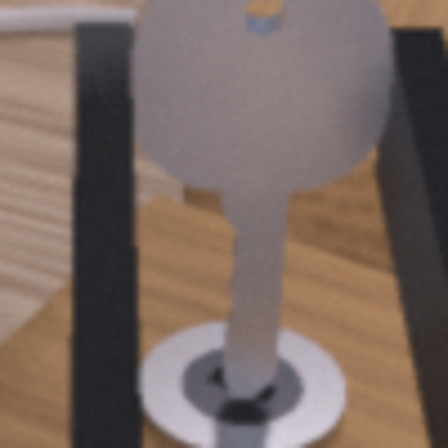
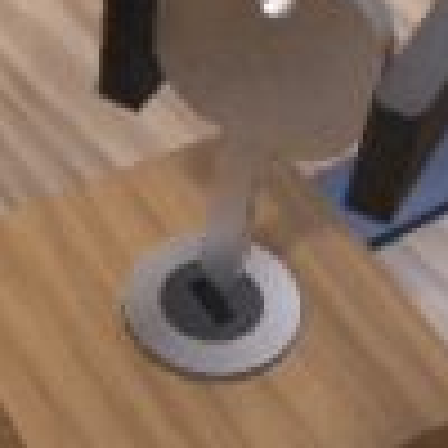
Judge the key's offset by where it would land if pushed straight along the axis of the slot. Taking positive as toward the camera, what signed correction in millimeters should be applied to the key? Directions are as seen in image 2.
+2.2 mm
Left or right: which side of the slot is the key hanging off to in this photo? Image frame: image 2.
right
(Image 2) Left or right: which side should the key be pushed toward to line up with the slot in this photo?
left
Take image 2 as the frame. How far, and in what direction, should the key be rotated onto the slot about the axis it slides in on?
31 degrees clockwise
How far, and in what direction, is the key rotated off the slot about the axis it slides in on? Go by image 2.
31 degrees counterclockwise
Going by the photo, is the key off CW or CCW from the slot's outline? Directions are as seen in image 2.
It's off 31° CCW.
